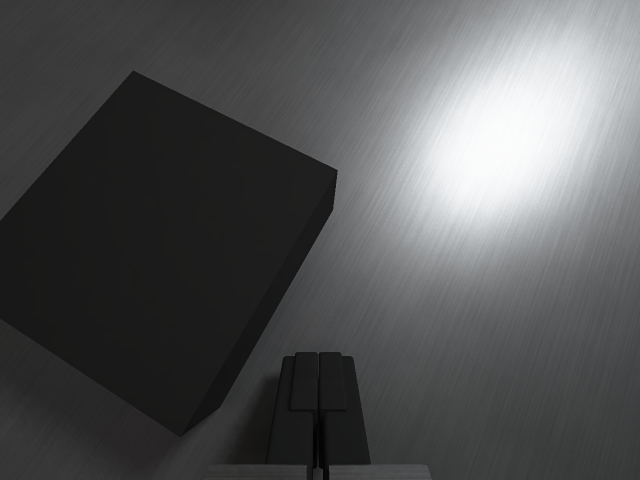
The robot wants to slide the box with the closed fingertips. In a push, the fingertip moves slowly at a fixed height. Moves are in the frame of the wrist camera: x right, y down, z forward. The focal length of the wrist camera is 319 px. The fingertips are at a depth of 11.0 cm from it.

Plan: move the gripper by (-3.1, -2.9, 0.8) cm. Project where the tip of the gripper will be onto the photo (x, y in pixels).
(235, 290)

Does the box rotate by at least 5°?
No

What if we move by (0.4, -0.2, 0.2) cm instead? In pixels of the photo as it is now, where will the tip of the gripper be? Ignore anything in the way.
(330, 370)

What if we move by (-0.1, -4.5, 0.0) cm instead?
(315, 246)

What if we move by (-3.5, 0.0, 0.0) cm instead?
(217, 378)

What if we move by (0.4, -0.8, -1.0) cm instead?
(329, 366)
